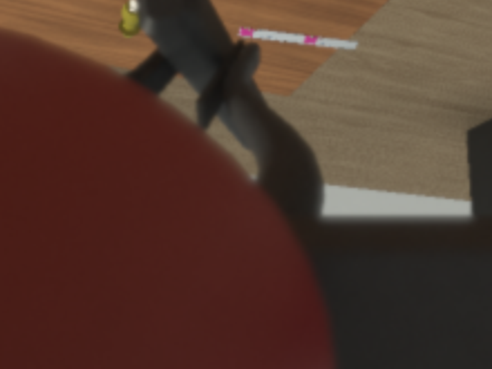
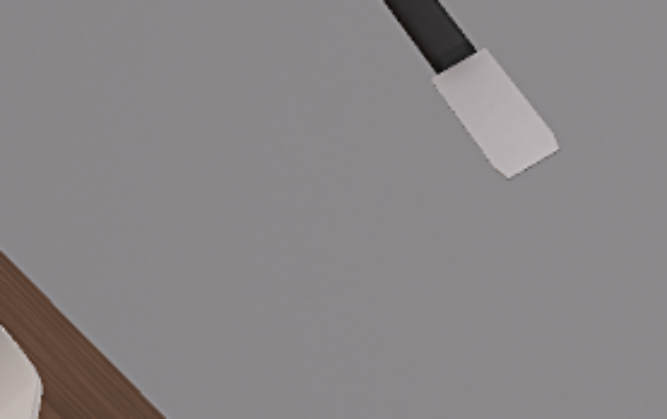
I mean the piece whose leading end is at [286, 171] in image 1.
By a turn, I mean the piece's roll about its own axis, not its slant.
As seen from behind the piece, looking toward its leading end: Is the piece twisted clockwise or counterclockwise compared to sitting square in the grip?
counterclockwise
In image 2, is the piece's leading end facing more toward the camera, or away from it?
toward
